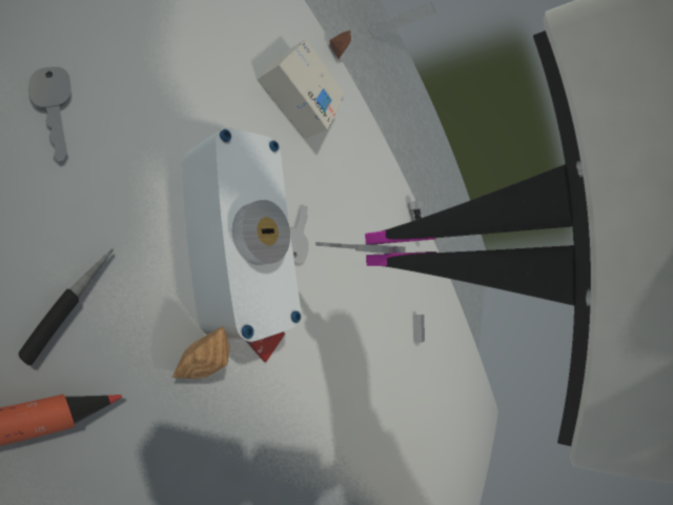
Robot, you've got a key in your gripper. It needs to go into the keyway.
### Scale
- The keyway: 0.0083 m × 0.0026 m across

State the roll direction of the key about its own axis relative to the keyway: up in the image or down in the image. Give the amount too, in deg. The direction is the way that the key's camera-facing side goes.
Up, 3°
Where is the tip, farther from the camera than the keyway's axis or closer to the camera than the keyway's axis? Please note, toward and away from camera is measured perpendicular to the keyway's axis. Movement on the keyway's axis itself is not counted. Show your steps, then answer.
Tip at (316, 243), keyway at (268, 231)
Gap along the axis ≈ 3.1 mm
Pushed straight in, it lands at (312, 244)
Its miss has a component of 40.9 px farther from the camera
Scale that way ≈ 1.33 px/mm
Offset = 40.9 / 1.33 = 30.8 mm
=> Farther
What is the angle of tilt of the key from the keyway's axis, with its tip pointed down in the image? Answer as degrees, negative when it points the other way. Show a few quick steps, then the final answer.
Tip at (316, 243)
30 mm back along its center line: (364, 247)
If it were straight, that would be at (364, 235)
The difference has a component of 11.8 px down in the image
At about 2.05 px/mm, that's 11.8 / 2.05 = 5.8 mm
Its back end leans asin(5.8 / 30) = 11° that way, so its tip points up in the image
=> -11
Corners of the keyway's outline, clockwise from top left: (261, 228), (273, 228), (274, 233), (261, 234)
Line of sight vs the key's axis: 51°
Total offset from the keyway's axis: 32.6 mm
